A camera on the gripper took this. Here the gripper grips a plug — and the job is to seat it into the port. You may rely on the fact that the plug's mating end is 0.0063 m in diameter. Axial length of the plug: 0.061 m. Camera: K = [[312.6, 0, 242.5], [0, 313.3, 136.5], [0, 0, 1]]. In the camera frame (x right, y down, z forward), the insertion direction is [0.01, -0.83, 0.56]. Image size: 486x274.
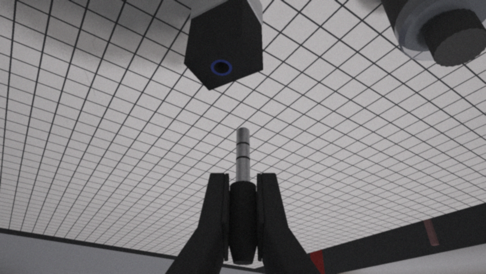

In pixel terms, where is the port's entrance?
(221, 67)
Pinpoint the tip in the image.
(242, 129)
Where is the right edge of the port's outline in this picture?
(229, 68)
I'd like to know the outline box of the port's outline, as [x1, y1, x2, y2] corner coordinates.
[213, 61, 229, 73]
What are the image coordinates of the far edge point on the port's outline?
(221, 73)
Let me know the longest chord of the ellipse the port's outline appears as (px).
16 px
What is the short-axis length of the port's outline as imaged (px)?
12 px
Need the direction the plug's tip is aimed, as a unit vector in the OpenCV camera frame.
[0.00, -0.83, 0.56]
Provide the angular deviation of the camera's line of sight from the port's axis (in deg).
44°
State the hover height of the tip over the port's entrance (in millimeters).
15.6 mm
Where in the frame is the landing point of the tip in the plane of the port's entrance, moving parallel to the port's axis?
(243, 104)
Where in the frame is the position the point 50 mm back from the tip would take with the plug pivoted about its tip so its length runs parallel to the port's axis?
(241, 233)
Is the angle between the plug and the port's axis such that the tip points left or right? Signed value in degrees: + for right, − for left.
-1
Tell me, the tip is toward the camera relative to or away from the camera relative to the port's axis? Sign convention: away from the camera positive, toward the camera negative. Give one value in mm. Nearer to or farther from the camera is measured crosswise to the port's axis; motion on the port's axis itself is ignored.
24.9
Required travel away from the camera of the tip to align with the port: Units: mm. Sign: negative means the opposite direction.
-24.9
